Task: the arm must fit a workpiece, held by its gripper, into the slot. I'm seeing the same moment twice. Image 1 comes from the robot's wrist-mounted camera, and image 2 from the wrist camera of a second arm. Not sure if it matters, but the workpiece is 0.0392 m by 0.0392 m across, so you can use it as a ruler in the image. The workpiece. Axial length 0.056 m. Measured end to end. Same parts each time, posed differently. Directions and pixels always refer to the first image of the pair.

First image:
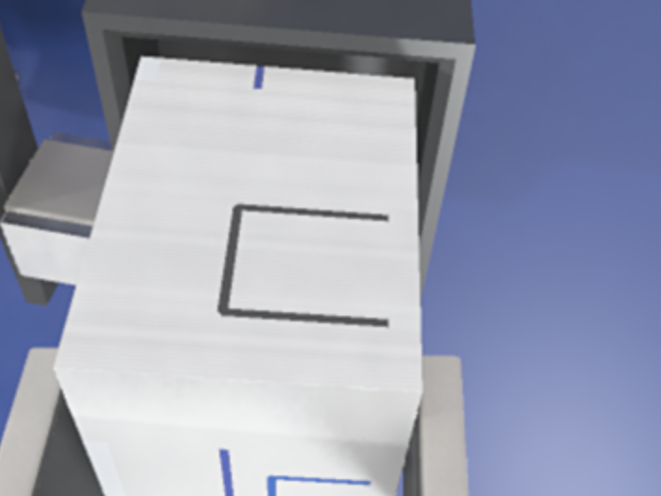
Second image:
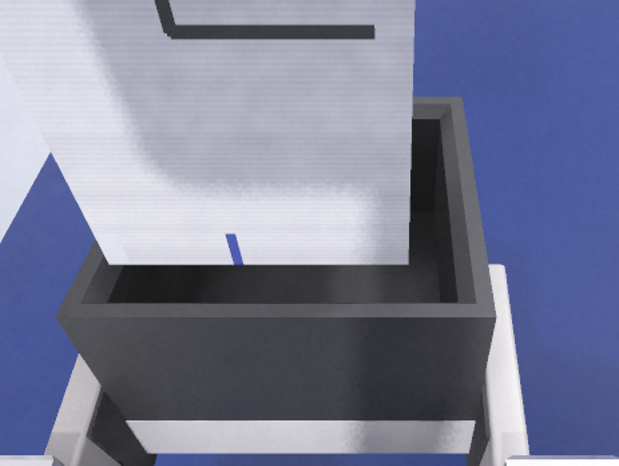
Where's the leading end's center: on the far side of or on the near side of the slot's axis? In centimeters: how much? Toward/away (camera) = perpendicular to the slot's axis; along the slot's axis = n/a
near side, 0.30 cm

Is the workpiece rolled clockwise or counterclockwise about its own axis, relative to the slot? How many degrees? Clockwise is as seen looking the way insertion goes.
0°

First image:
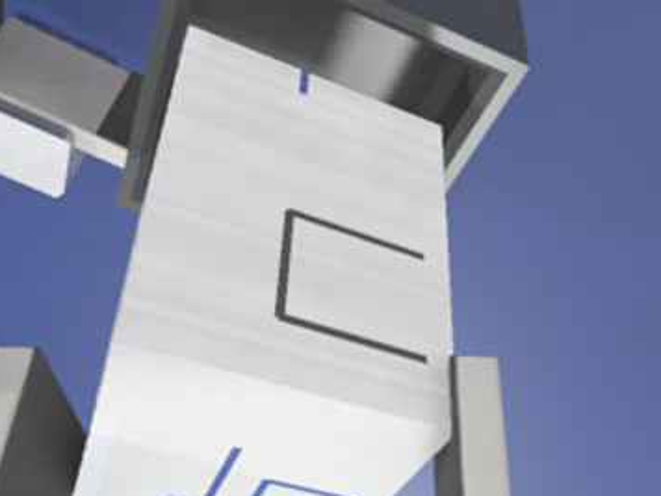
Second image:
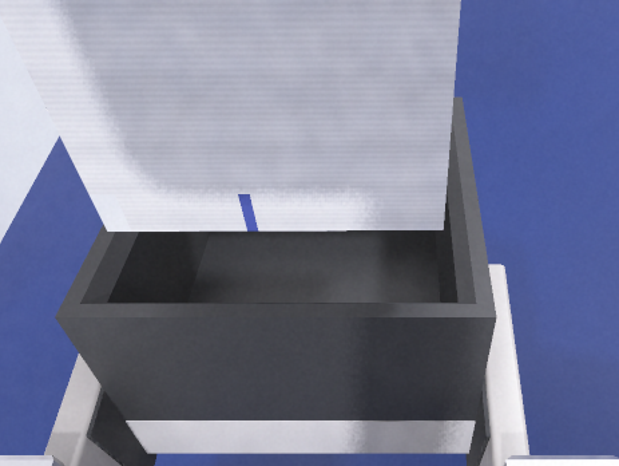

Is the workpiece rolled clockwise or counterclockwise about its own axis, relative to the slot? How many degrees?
0°
